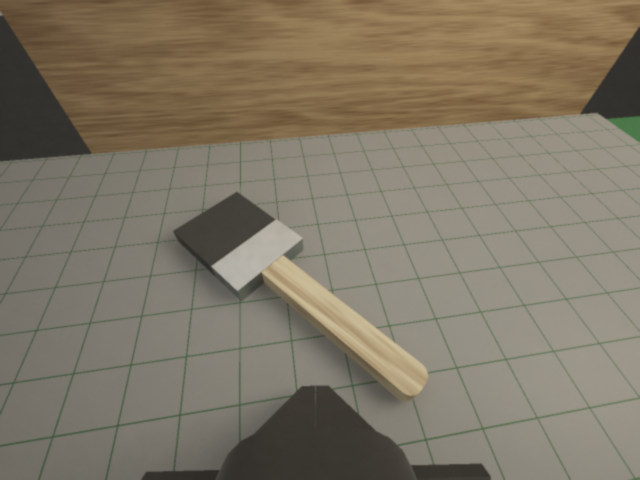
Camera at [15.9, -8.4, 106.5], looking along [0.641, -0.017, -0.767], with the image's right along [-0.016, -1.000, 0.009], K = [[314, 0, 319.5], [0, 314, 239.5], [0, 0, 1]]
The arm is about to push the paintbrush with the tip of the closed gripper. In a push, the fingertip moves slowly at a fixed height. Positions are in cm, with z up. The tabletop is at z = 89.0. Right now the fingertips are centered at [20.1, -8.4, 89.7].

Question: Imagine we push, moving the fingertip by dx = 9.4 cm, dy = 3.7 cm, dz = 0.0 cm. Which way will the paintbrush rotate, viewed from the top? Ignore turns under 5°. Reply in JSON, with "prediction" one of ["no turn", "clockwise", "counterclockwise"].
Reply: {"prediction": "no turn"}

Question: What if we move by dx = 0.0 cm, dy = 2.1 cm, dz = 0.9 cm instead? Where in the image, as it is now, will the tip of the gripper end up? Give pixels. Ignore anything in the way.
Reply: [269, 387]

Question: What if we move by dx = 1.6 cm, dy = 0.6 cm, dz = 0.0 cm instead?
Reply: [303, 360]
